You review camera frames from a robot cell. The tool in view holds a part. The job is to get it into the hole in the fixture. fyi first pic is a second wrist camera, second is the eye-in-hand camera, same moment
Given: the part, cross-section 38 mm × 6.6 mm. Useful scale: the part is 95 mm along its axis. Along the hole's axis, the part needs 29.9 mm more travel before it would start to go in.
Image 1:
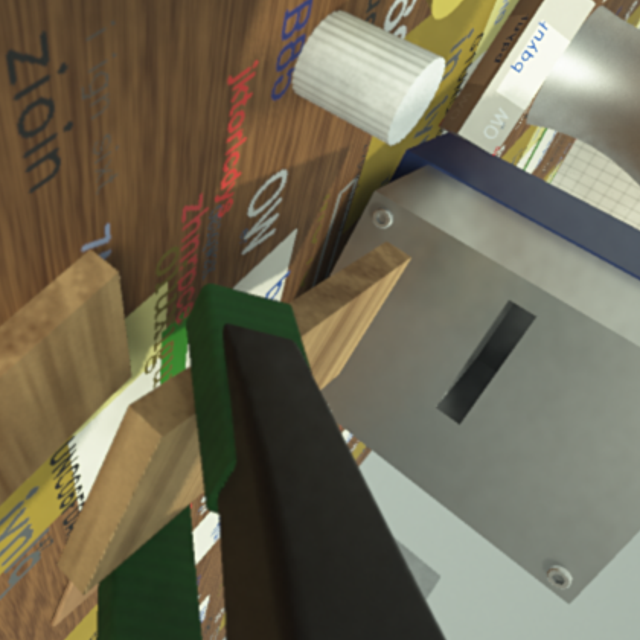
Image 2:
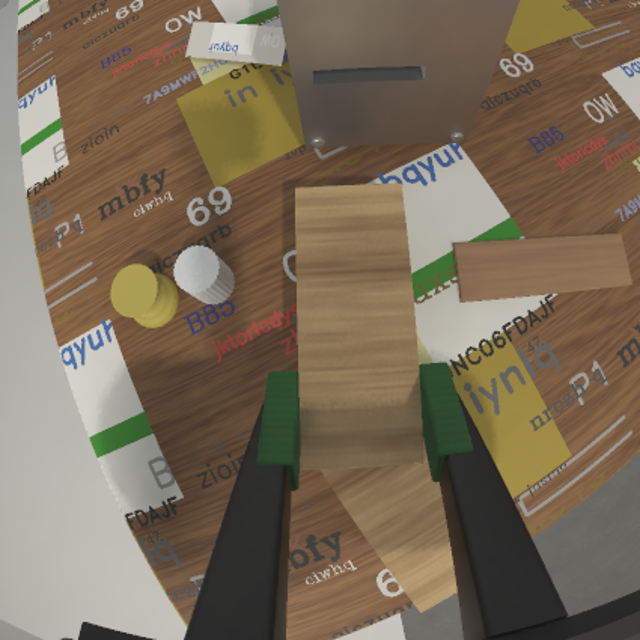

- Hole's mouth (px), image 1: (483, 364)
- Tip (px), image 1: (362, 310)
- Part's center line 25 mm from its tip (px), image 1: (315, 345)
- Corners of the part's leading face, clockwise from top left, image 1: (387, 240), (411, 257), (338, 374), (317, 357)
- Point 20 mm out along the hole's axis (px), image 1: (459, 394)
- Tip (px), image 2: (348, 189)
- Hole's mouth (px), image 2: (369, 74)
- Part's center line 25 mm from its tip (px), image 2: (352, 254)
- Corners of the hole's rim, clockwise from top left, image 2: (311, 71), (426, 66), (423, 80), (313, 84)
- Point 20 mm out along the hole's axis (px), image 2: (375, 121)
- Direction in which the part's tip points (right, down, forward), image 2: [-0.04, -0.95, 0.31]
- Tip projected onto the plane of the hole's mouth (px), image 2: (343, 122)
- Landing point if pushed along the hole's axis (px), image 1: (406, 276)
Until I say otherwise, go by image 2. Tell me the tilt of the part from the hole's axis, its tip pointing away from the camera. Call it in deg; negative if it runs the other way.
0
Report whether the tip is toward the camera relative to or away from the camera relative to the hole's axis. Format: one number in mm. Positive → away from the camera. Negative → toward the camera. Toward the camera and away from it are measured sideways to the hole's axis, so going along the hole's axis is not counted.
26.8
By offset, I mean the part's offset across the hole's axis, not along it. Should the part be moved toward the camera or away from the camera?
toward the camera
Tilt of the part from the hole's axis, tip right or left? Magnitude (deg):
0 degrees
